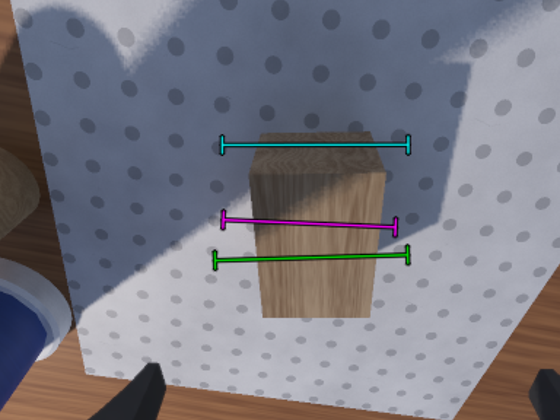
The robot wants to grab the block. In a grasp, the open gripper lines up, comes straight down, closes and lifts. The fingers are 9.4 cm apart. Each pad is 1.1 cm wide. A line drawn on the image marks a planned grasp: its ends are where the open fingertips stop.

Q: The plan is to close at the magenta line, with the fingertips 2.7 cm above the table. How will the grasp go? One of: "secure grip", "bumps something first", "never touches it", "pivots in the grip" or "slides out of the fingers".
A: secure grip
